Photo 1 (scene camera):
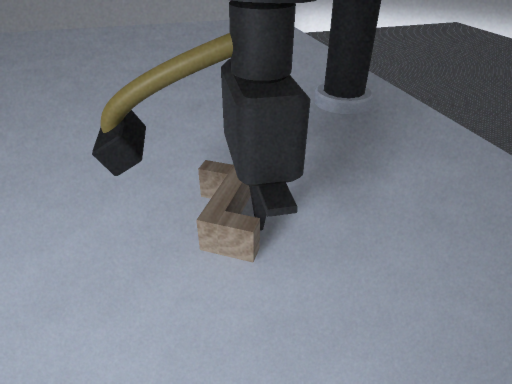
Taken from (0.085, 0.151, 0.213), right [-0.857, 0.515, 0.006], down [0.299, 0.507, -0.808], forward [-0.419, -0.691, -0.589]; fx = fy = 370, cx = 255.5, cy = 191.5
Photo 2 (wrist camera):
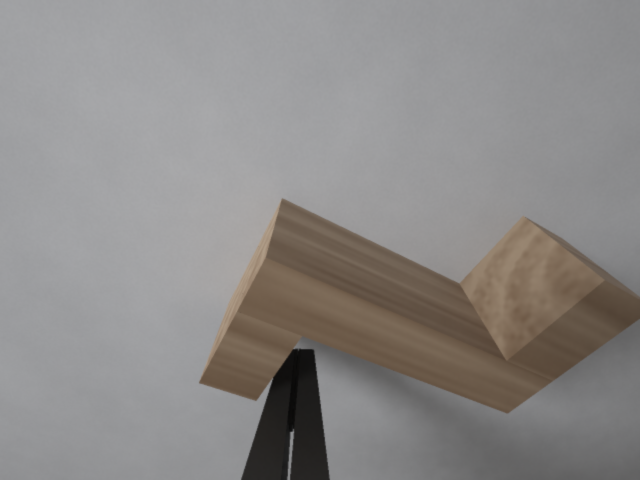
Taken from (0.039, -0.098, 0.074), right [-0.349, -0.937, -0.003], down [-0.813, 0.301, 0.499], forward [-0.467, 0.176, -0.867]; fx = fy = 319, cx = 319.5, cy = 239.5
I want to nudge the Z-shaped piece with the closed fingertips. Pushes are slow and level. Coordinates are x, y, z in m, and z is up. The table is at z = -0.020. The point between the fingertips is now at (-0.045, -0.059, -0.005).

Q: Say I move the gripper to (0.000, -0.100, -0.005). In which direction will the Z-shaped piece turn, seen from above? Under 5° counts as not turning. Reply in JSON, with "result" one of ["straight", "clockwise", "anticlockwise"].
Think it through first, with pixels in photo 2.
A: The push goes from (298, 352) to (376, 210).
In photo 2, it goes mostly up.
The center of mass is at (394, 305). Projected to the push's height, it's at (392, 299).
The push's line passes left of the center of mass.
Pushing up, left of the center of mass, turns it clockwise.
Answer: {"result": "clockwise"}

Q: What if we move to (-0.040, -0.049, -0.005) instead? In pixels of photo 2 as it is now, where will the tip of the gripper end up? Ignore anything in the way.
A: (269, 349)

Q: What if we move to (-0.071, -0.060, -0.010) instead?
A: (327, 382)
